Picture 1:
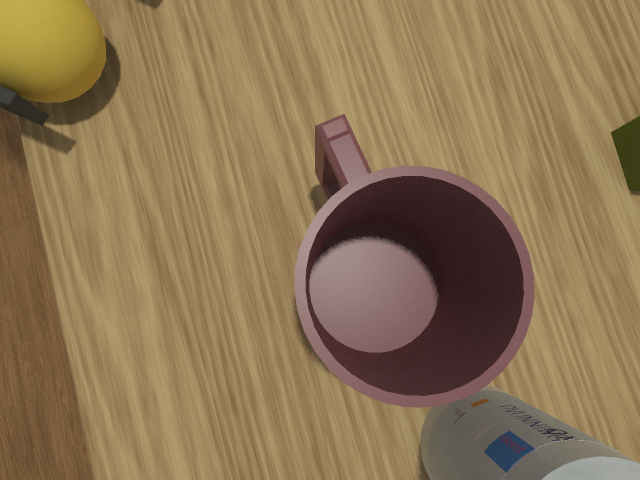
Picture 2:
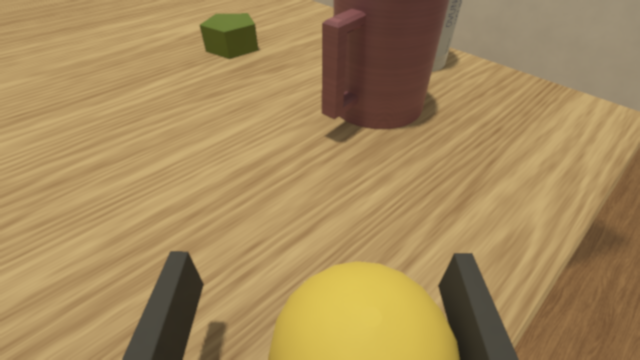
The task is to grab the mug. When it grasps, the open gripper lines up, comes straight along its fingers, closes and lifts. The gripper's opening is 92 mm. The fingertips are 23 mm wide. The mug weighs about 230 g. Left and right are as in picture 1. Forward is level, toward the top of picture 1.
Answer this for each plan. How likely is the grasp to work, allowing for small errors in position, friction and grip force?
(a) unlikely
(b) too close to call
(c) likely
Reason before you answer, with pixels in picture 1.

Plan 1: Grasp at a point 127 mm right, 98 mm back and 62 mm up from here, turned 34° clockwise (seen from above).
Open fingertips: (229, 261) and (486, 123)
Their height above the table: 103 mm
Way in: clear.
The fingers overlap it by 5 mm from their tips.
They only catch its edge, so the first finger pushes it aside.
Answer: a
